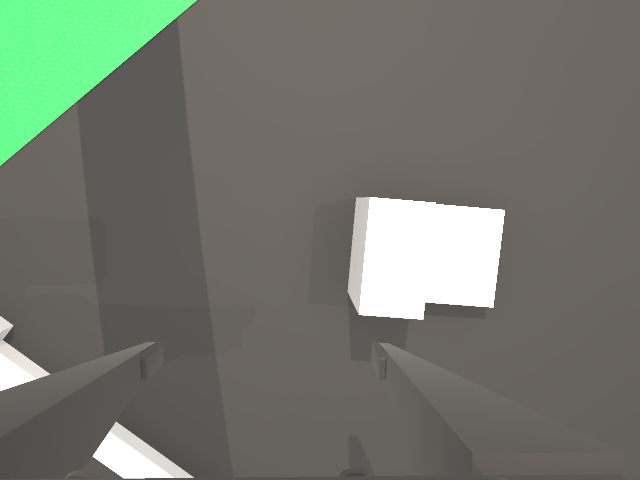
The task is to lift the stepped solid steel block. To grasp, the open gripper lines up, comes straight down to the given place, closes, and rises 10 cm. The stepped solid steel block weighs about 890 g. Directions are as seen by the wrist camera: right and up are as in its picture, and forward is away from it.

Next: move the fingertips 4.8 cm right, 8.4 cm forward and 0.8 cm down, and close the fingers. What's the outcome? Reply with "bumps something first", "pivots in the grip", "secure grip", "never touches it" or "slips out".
never touches it

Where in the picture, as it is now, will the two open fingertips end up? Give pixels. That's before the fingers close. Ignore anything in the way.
(320, 325) and (448, 326)
